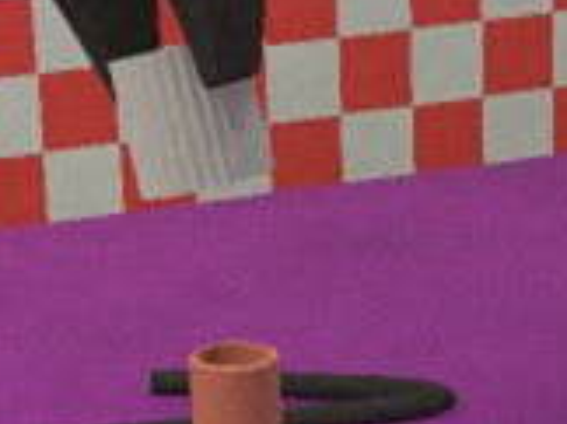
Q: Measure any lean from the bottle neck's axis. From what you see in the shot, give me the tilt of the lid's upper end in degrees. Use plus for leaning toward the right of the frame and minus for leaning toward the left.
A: -10°

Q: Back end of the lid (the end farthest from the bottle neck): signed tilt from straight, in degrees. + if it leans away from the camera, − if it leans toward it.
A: 6°

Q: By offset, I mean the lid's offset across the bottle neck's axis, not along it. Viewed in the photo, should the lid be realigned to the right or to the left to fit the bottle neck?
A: Right
